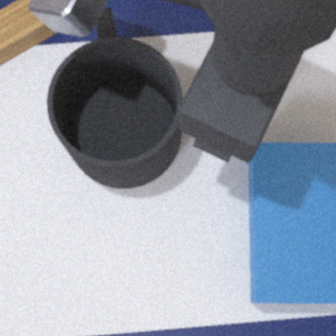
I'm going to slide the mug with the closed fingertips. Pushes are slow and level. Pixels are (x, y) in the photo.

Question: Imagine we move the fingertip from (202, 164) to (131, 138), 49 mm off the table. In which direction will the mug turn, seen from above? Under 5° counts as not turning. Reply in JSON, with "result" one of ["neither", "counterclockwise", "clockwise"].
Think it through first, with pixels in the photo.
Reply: In the photo, it goes mostly left.
The center of mass is at (119, 113). Projected to the push's height, it's at (117, 105).
The push's line passes below the center of mass.
Pushing left, below the center of mass, turns it clockwise.
Answer: {"result": "clockwise"}
